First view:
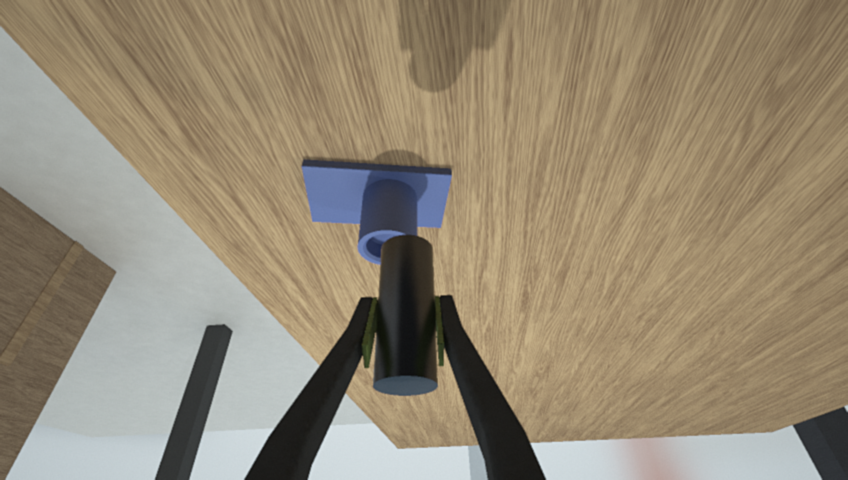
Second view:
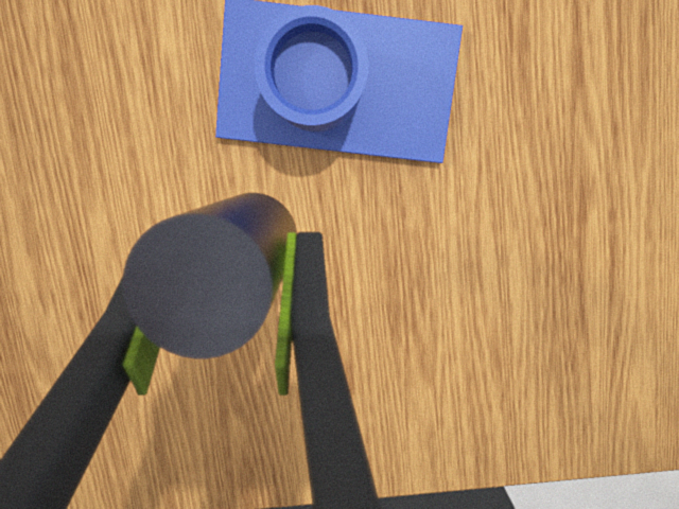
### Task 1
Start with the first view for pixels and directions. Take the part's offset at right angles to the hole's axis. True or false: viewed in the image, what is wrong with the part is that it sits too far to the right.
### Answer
True
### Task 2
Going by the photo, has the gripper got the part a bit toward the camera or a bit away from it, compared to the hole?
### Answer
A bit toward the camera, 60 mm.
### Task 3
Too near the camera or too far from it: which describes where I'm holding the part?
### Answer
Too near the camera.
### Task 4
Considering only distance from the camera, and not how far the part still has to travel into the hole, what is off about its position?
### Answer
It is too close to the camera
